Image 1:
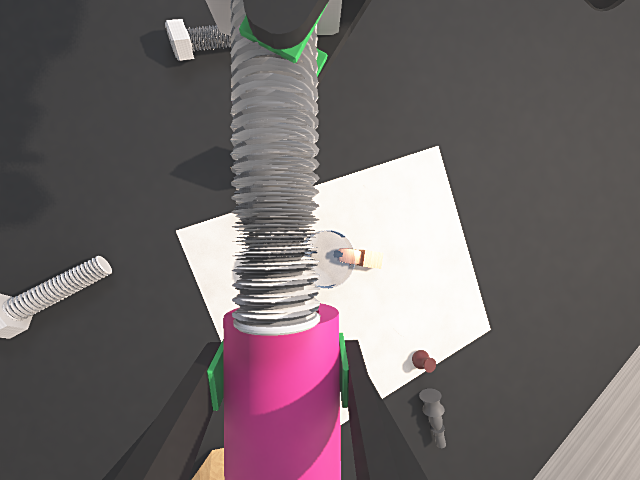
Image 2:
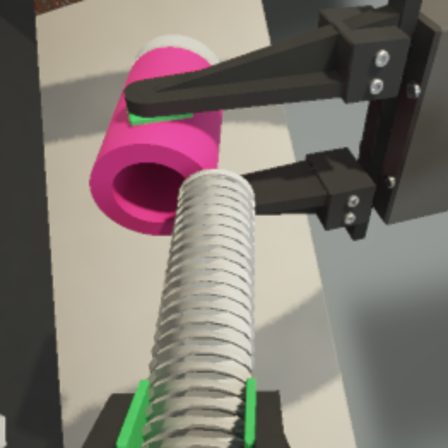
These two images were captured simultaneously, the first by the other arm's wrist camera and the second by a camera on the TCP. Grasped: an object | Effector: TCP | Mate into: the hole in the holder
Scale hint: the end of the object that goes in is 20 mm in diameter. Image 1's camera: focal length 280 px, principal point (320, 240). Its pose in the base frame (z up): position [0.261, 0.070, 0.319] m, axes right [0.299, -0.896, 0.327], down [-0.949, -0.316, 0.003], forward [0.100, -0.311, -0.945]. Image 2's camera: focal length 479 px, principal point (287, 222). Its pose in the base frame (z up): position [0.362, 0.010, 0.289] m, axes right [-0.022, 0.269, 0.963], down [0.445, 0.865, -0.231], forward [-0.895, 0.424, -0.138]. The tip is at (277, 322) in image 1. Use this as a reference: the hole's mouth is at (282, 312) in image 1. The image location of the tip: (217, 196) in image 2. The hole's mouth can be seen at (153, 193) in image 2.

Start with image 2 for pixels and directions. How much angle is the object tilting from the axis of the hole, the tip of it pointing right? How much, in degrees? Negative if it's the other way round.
0.0

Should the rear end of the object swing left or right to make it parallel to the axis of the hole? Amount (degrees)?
0.0°

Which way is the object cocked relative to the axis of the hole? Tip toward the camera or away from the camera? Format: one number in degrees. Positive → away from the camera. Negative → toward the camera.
0.0

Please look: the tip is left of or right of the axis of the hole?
Right

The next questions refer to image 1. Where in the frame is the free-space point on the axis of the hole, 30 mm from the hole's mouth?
(281, 207)

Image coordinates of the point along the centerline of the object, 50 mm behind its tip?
(275, 103)

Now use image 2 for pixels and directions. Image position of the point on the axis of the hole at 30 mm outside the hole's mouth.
(132, 284)

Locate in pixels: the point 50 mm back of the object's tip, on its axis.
(202, 373)

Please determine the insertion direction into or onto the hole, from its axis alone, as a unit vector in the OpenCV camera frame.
[-0.05, -0.70, 0.71]

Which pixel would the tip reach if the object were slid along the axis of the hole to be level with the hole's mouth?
(217, 192)

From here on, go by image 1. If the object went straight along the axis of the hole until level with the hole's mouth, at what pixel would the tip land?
(277, 330)
